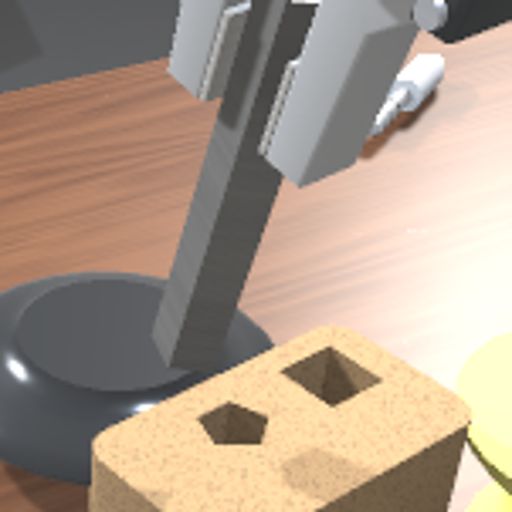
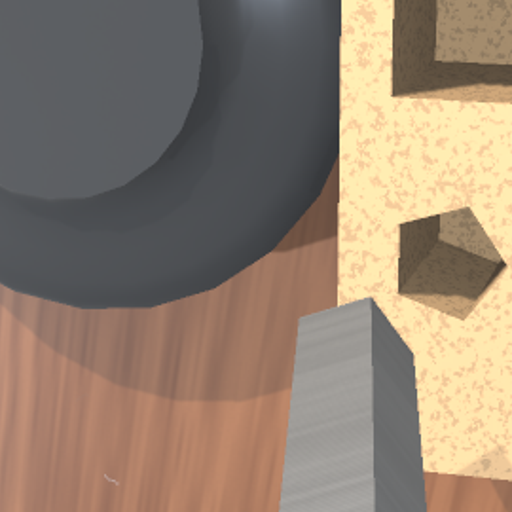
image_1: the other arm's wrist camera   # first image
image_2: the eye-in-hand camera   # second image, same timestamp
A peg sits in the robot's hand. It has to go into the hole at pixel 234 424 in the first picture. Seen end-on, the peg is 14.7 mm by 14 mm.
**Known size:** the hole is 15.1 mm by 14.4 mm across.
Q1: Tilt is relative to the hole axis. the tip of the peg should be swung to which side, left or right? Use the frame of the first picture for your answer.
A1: right

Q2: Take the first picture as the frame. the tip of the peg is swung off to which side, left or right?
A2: left

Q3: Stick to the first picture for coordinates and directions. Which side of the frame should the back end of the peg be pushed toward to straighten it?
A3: Left

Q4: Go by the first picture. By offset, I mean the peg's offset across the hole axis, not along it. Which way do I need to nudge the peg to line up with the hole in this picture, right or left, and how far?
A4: Right, 11 mm

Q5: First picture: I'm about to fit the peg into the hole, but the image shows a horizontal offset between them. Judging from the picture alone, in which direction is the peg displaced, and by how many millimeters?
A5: Left, 11 mm.

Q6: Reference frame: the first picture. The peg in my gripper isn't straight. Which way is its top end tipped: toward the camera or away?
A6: Toward the camera.

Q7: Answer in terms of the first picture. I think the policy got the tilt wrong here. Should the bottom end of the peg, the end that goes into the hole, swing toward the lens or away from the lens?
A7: toward

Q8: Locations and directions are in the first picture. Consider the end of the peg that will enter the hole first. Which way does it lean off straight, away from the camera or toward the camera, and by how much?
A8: Away from the camera, 10°
